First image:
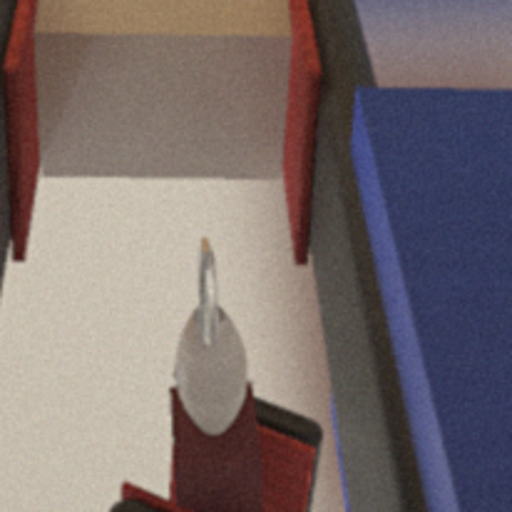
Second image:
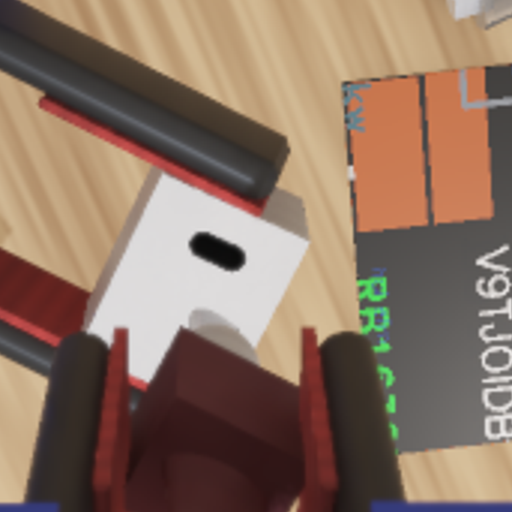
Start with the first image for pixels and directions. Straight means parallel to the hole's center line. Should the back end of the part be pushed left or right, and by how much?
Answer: Left, 3.9°

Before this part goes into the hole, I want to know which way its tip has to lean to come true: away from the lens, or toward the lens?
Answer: Toward the lens

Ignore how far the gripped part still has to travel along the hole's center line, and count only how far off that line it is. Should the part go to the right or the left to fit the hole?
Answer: It should go to the right.

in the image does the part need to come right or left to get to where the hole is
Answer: right

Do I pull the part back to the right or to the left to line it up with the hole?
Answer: right
